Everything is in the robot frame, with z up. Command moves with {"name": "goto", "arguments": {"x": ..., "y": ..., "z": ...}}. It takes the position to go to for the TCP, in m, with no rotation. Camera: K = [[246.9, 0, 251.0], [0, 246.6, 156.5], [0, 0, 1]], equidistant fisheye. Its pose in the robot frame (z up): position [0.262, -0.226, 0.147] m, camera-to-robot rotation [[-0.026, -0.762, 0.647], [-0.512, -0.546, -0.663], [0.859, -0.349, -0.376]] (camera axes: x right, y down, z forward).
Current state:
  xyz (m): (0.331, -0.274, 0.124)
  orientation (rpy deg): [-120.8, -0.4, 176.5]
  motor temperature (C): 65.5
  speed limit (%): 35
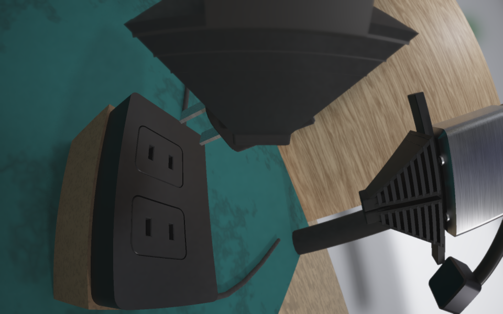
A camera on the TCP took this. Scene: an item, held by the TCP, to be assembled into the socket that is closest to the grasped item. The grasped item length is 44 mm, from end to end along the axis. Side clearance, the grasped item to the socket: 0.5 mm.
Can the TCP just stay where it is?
{"name": "goto", "arguments": {"x": 0.331, "y": -0.274, "z": 0.124}}
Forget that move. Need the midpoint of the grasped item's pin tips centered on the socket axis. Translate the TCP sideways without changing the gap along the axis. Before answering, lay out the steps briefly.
Now at (0.331, -0.274, 0.124)
Move by (0.003, -0.008, 0.000)
x: 0.331 + 0.003 = 0.334
y: -0.274 - 0.008 = -0.282
z: 0.124 + 0.000 = 0.124
So: {"name": "goto", "arguments": {"x": 0.334, "y": -0.282, "z": 0.124}}
